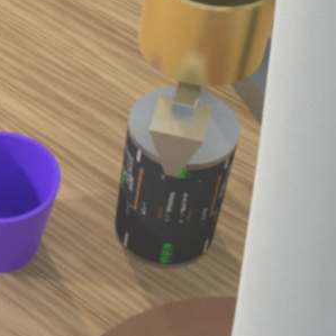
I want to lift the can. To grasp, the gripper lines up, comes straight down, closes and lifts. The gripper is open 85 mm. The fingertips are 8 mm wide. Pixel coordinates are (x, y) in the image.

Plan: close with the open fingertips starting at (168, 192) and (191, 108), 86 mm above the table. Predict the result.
It's held firmly, and lifts cleanly.
